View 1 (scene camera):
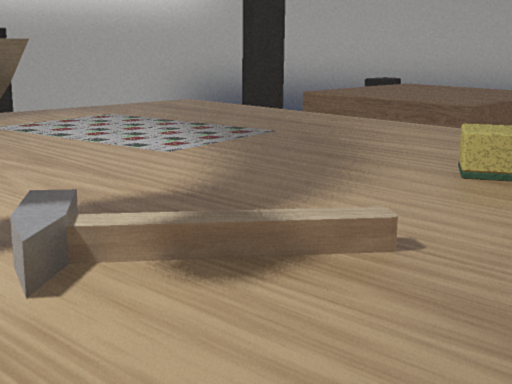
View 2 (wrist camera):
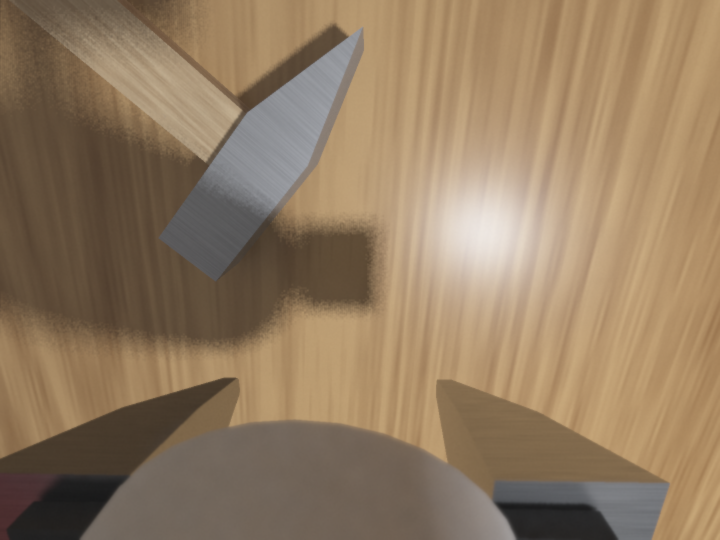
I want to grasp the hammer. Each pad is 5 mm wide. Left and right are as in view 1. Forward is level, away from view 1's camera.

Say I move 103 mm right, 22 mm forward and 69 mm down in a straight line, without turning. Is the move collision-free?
No
